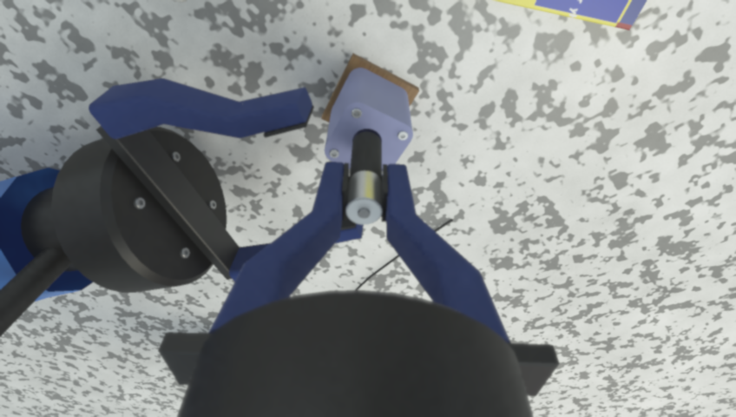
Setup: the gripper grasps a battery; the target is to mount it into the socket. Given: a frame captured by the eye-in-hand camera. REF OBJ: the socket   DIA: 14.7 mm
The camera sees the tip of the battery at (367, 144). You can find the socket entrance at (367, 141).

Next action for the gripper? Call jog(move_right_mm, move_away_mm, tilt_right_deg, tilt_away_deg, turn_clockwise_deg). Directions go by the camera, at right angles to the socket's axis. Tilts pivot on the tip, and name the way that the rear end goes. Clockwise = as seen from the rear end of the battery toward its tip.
jog(0.0, 0.2, 0, 0, 0)
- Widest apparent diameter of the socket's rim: 30 px
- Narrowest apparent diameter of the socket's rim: 26 px
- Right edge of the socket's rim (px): (382, 142)
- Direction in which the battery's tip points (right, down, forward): [0.02, -0.64, 0.77]
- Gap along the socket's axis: 2.6 mm
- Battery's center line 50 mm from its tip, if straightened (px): (364, 212)
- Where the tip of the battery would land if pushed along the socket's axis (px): (367, 141)
